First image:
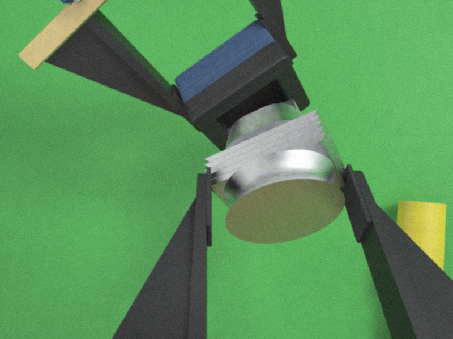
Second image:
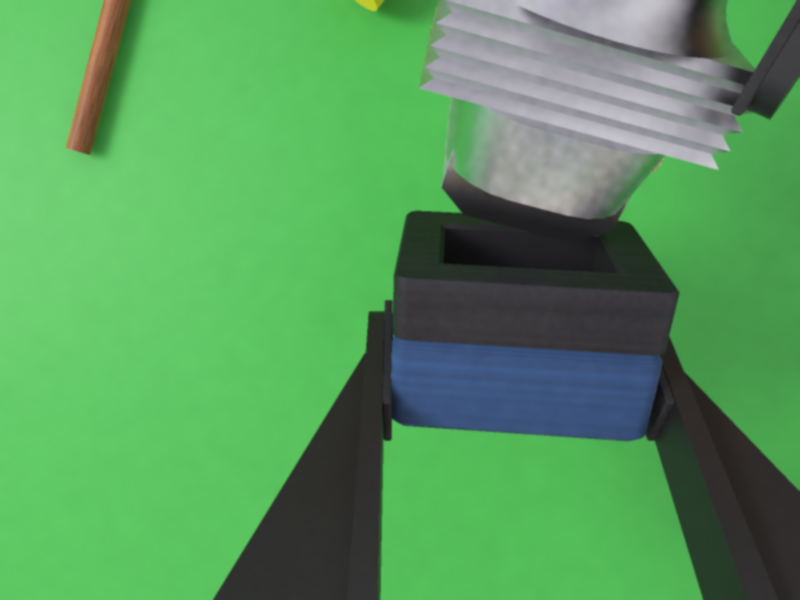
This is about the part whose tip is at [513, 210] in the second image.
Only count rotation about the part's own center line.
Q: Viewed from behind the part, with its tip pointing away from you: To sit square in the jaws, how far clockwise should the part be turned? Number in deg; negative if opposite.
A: 30.4

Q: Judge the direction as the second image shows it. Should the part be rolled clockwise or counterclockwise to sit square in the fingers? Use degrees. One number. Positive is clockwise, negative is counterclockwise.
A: 30.4

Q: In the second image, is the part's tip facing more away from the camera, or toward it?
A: away

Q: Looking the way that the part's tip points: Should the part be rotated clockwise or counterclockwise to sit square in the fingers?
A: clockwise

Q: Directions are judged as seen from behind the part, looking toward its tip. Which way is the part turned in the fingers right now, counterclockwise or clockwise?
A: counterclockwise
